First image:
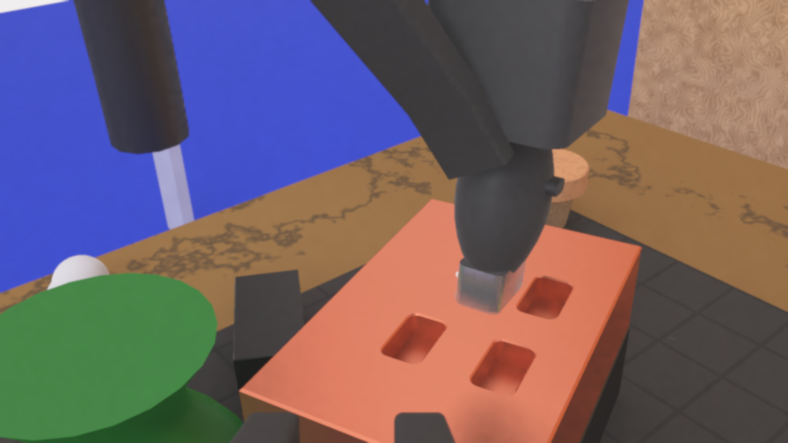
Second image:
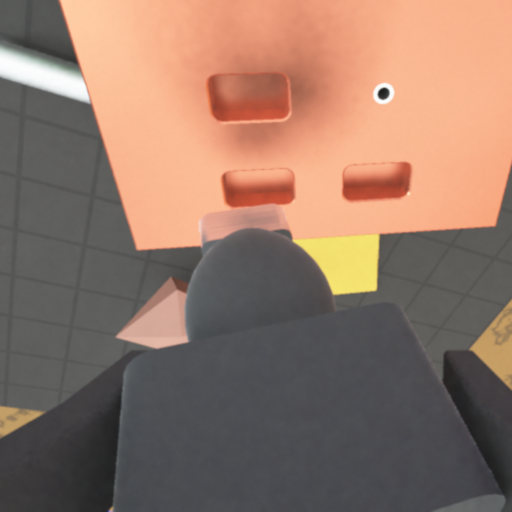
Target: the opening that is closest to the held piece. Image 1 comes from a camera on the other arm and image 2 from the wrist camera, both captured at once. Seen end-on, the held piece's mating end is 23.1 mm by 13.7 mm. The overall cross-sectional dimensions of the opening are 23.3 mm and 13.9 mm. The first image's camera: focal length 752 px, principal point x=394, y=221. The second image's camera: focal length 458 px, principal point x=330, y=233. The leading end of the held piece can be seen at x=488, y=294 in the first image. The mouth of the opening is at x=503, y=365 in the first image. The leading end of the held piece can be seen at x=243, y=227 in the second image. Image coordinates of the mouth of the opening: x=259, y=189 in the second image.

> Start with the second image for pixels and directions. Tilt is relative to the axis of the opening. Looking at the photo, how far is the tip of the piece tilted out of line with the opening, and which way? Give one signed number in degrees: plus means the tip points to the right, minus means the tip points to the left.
-9°

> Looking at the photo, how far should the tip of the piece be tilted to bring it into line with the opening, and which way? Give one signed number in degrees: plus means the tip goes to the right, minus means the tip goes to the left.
9°

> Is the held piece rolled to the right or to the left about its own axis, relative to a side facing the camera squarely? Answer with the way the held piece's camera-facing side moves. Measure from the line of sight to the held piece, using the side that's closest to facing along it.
right

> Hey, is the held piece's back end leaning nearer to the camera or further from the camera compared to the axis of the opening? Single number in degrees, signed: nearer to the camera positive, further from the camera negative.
-1

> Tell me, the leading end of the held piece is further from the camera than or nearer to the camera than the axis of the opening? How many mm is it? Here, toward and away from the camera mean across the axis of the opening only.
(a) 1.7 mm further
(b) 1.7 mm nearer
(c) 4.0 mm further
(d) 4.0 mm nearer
d

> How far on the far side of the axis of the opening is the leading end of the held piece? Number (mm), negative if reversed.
-4.0
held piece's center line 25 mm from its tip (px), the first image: x=500, y=215
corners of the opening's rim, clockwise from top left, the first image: x=496, y=337, x=537, y=350, x=511, y=396, x=468, y=381
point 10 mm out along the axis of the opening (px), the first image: x=505, y=340
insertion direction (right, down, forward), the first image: [0.03, 0.86, 0.51]
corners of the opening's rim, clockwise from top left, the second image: x=221, y=172, x=292, y=169, x=294, y=204, x=226, y=208
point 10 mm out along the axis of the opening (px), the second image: x=258, y=205
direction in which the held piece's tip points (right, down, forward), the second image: [-0.27, -0.60, 0.75]
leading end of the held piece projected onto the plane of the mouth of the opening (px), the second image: x=246, y=178
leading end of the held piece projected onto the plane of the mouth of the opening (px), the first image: x=485, y=368

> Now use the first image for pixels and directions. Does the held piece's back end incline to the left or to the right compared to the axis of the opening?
right

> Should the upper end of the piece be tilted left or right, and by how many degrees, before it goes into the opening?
Left, 5 degrees
